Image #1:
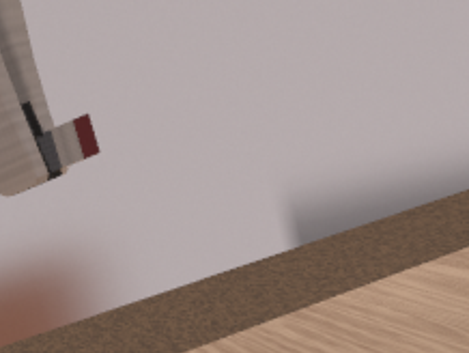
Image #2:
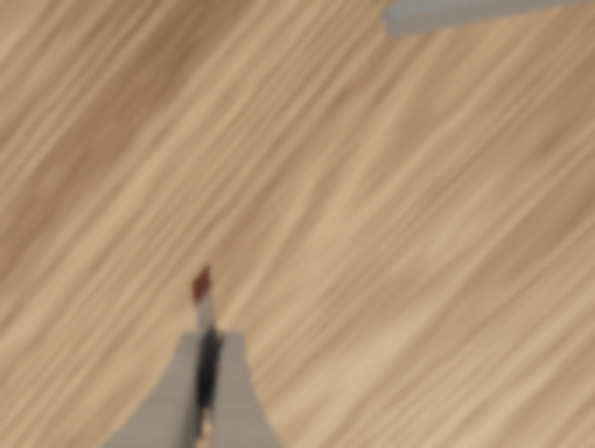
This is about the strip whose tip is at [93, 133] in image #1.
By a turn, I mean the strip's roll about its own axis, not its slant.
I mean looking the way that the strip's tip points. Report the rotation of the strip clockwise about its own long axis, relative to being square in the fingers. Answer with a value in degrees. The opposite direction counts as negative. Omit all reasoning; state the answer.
-13
